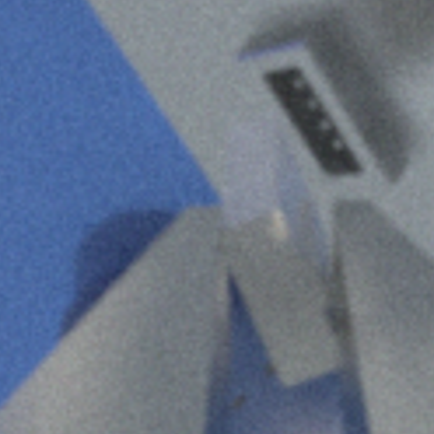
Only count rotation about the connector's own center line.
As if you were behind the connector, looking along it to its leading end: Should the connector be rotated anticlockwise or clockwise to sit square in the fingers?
clockwise

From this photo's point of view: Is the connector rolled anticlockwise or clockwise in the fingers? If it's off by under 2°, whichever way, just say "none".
anticlockwise

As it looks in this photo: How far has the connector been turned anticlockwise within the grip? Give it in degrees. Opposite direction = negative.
19

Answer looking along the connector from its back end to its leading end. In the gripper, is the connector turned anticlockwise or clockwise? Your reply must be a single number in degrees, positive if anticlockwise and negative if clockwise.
19
